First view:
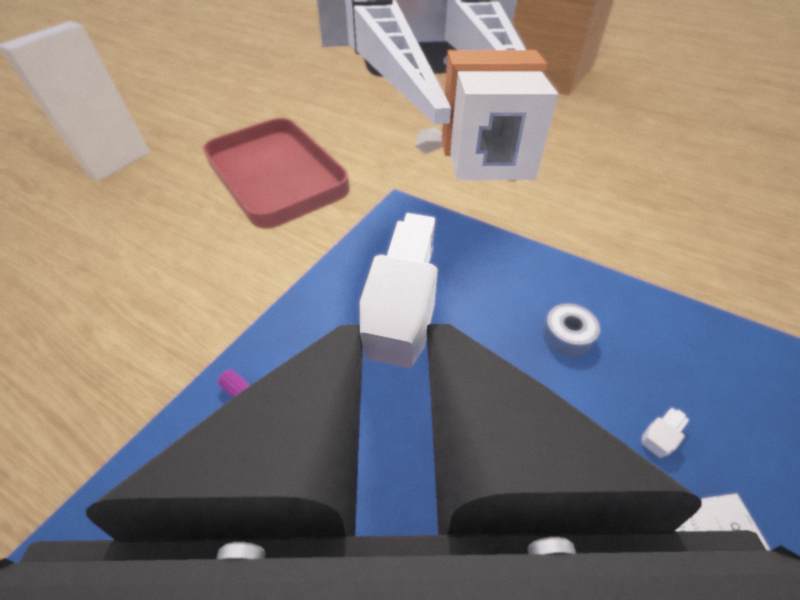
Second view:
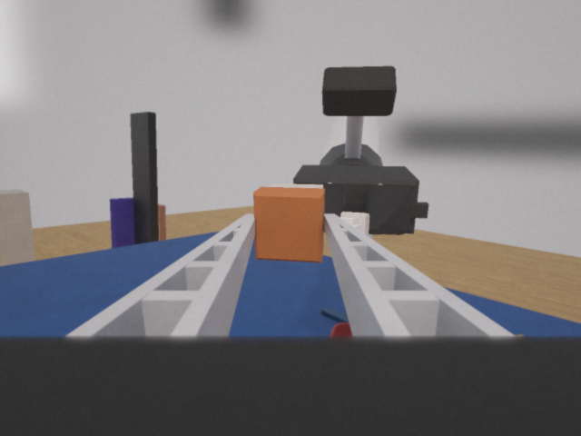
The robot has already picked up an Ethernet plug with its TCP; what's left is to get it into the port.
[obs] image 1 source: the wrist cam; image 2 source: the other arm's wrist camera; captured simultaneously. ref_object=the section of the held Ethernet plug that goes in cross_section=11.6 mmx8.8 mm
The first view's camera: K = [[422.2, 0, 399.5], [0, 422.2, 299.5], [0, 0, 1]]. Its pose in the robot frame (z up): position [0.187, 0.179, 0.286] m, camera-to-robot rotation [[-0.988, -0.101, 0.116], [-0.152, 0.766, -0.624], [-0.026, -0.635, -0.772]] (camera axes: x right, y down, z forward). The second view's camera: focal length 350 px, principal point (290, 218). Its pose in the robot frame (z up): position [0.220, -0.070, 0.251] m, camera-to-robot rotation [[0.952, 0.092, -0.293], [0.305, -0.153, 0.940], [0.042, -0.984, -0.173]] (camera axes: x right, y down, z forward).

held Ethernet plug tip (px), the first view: (420, 231)
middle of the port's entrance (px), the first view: (503, 140)
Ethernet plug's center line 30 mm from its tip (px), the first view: (390, 339)
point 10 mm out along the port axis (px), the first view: (511, 159)
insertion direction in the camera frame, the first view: [-0.01, -0.71, 0.70]
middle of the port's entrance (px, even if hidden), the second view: (297, 209)
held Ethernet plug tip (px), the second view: (345, 229)
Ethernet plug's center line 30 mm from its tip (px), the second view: (357, 228)
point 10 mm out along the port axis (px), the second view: (300, 204)
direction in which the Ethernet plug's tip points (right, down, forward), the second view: [-0.38, 0.00, -0.93]
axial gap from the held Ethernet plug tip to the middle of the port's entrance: 19.1 mm
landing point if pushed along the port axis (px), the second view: (345, 242)
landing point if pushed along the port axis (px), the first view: (417, 189)
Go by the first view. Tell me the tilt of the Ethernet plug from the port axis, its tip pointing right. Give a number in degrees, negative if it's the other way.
17.9
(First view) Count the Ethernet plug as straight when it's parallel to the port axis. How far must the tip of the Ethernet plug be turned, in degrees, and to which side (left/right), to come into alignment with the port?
17.9 degrees, left
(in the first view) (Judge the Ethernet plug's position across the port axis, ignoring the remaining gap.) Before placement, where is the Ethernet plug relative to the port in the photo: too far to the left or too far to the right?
It's too far to the left.
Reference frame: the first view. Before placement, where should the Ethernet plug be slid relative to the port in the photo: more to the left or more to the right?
It should be slid more to the right.
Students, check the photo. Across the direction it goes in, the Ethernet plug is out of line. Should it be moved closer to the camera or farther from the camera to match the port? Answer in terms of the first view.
Closer
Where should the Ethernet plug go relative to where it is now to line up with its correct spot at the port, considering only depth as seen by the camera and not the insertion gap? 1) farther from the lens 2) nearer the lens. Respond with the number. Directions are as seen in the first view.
2
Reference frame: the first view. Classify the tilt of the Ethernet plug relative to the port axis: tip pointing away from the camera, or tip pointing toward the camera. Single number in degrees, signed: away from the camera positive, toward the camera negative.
-9.5
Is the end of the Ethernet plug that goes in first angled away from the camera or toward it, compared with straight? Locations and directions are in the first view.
toward
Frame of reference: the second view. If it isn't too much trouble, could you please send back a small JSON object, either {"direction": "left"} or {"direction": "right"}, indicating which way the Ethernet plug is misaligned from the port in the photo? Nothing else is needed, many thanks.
{"direction": "right"}
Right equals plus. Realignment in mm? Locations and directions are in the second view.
-23.6 mm
